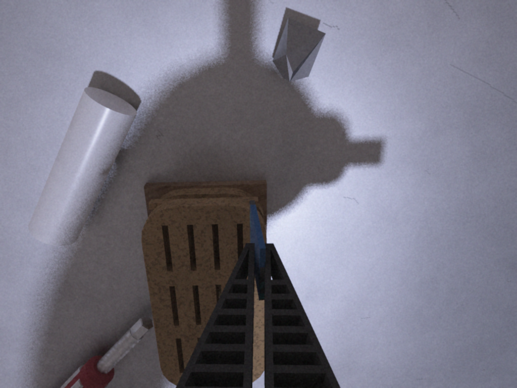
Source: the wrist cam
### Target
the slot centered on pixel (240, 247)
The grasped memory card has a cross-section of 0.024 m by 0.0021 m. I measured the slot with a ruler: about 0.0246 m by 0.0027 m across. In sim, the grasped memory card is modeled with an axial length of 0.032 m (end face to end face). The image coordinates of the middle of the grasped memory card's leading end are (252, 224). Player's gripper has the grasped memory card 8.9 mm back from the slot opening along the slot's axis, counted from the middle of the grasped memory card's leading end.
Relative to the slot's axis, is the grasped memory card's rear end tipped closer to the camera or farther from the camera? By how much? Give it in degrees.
farther, 7°
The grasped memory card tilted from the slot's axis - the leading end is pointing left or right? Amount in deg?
left, 4°
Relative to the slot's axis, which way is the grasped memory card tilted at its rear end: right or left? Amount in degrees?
right, 4°
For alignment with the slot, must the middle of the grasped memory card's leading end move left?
yes
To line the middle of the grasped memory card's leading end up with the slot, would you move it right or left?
left
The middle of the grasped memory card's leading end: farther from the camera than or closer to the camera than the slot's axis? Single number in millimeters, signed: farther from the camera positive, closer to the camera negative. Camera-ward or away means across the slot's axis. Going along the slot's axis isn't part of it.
-16.3
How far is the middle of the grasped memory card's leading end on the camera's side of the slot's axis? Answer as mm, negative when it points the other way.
16.3
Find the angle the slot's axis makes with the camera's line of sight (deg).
31°
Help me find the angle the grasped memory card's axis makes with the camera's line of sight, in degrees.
35°
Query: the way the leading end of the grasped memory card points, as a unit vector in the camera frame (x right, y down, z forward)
[-0.13, -0.49, 0.86]
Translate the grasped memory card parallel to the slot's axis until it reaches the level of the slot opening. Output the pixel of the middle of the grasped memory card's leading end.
(251, 215)
